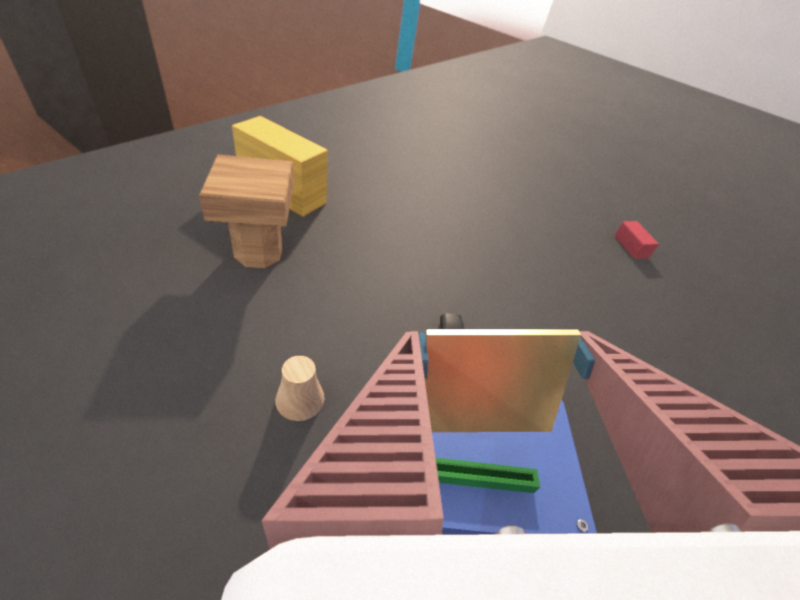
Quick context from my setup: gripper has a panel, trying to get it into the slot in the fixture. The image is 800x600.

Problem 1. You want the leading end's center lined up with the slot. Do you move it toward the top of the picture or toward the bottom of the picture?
Down

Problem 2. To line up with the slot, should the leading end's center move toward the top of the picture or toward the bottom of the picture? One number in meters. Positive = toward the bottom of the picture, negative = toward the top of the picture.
0.008

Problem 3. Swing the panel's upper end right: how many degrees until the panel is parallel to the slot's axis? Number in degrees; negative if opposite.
7

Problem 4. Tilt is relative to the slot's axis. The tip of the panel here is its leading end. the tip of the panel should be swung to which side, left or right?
left

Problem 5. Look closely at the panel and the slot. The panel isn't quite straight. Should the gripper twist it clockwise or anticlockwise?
clockwise

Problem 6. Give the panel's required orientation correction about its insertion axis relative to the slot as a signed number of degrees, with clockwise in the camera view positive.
3°

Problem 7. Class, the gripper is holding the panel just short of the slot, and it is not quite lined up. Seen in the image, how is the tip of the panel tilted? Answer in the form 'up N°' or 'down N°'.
down 15°

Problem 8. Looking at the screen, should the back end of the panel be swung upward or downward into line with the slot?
downward

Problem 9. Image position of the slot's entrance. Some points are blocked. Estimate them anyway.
(473, 470)

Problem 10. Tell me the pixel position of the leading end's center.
(486, 429)

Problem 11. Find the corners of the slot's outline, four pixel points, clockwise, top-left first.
(412, 459), (533, 473), (534, 481), (412, 467)

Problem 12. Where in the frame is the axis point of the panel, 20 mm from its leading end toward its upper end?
(493, 390)

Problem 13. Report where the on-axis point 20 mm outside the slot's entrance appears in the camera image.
(489, 448)

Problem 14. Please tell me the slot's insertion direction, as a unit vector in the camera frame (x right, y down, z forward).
[-0.15, 0.68, 0.71]

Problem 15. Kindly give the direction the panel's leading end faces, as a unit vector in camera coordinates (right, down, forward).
[-0.01, 0.85, 0.53]

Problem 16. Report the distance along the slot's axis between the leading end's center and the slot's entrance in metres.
0.019 m

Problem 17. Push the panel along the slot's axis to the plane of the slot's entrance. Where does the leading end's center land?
(472, 451)

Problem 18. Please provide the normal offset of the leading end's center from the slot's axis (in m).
0.008 m
